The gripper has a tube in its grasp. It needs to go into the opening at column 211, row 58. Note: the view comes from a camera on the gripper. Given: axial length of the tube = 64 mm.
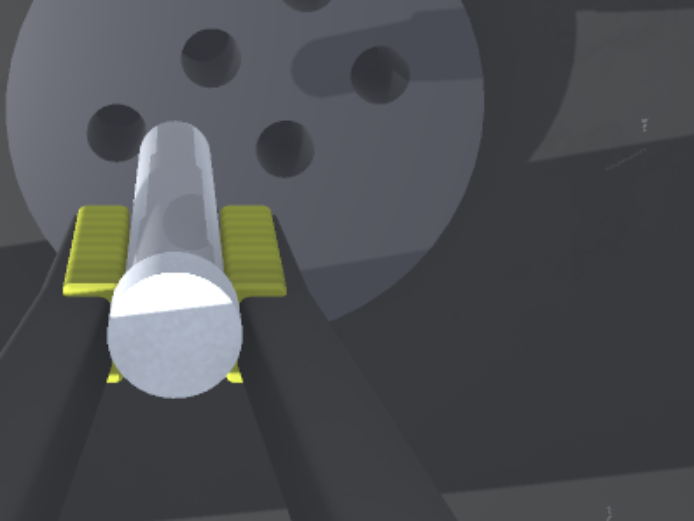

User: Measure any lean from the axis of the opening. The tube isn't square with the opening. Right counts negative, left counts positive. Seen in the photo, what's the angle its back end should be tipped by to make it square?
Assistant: -2°
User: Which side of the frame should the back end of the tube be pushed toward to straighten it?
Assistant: Right
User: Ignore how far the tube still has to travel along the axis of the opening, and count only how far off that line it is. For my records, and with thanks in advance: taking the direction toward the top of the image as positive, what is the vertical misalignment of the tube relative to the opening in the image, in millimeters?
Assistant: -9.1 mm
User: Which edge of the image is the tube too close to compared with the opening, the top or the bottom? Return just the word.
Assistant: bottom
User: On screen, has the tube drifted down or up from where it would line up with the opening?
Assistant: Down
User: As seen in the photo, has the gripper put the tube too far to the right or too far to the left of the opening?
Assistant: It has put it too far to the left.
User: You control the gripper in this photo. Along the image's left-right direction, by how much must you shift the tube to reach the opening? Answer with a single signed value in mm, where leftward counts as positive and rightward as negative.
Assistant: -9.4 mm
